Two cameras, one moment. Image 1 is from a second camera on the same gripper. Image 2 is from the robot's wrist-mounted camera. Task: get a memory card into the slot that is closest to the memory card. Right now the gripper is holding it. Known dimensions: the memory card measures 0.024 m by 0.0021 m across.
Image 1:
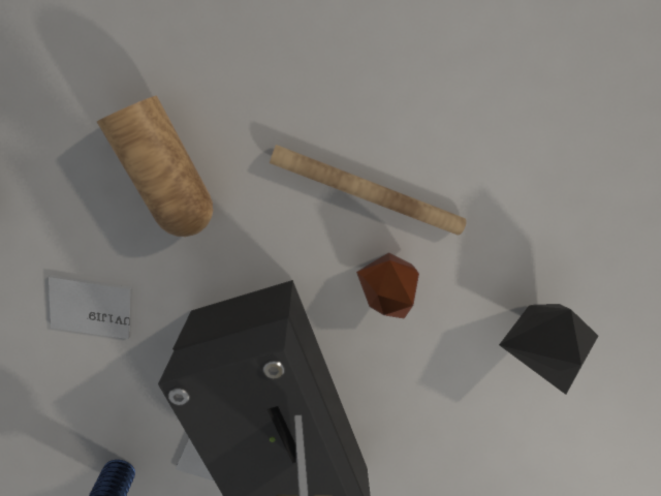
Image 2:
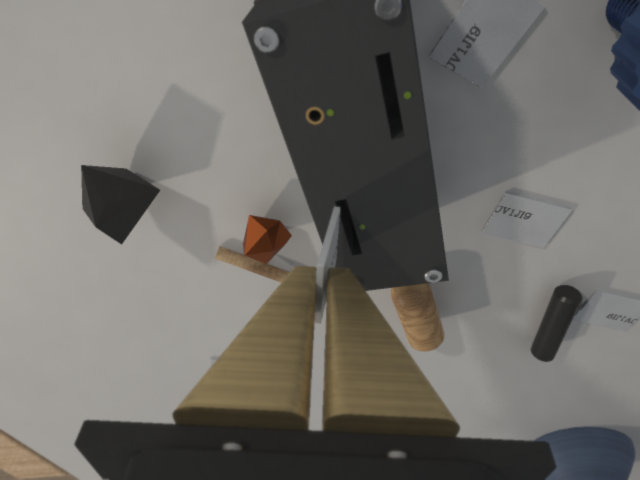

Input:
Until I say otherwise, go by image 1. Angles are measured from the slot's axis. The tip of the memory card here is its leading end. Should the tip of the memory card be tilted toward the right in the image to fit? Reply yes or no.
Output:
yes
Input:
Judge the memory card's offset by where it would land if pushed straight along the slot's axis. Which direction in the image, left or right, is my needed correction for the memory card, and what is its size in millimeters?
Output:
Left, 4.7 mm
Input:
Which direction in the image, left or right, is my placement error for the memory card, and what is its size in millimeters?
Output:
Right, 4.7 mm
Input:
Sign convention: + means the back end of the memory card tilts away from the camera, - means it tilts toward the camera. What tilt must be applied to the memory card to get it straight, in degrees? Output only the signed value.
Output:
-4
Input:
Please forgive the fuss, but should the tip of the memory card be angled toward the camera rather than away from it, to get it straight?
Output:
No
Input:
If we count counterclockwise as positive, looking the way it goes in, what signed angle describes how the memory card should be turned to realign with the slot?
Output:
17°
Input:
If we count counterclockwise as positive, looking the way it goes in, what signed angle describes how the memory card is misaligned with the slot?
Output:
-17°
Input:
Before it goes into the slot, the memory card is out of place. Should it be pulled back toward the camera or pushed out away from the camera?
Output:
Pushed out
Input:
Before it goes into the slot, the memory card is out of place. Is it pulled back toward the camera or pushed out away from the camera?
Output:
Pulled back
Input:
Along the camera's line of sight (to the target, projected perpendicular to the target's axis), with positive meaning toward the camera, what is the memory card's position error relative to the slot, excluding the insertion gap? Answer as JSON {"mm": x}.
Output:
{"mm": 1.2}
